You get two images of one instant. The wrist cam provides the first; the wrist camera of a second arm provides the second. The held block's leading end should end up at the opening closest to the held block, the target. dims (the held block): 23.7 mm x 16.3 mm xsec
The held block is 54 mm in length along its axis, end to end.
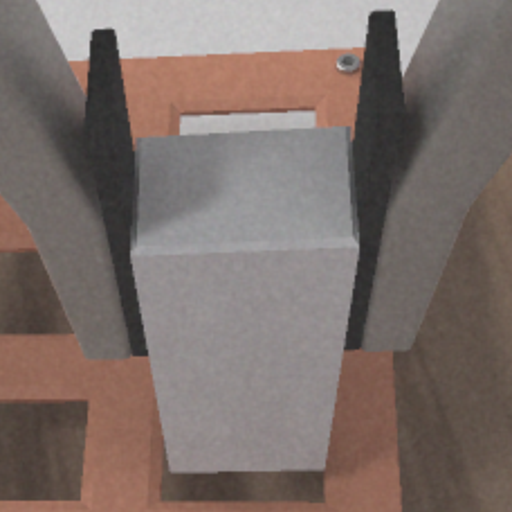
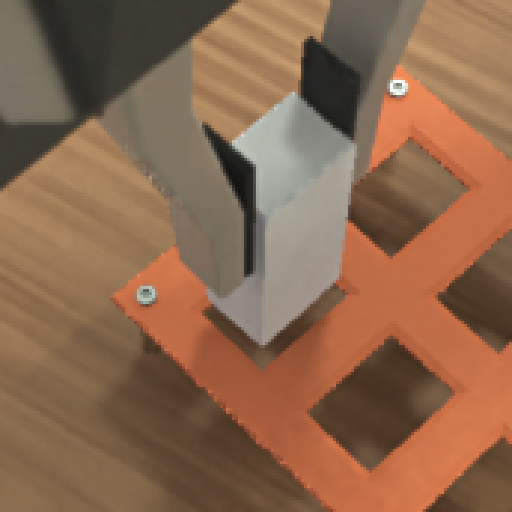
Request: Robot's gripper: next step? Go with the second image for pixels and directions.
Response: It's lined up and straight, so push it straight in.
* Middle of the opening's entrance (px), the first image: (242, 445)
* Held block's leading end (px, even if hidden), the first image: (246, 426)
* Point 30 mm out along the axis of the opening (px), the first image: (240, 343)
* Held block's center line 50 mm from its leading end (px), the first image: (243, 208)
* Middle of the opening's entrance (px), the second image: (275, 301)
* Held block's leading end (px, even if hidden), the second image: (274, 289)
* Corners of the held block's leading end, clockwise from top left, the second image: (212, 300), (285, 235), (335, 279), (262, 344)
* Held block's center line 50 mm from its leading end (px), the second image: (279, 164)
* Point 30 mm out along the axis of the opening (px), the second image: (278, 233)
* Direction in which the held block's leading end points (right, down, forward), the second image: [-0.03, 0.42, 0.91]
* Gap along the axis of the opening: 7 mm
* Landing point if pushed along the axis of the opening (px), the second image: (273, 303)
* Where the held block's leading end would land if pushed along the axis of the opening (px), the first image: (246, 445)

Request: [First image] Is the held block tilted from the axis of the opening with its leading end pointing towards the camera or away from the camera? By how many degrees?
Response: 0 degrees

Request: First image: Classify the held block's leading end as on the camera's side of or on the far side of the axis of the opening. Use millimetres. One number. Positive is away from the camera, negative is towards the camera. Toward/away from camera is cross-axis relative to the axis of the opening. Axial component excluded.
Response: 0
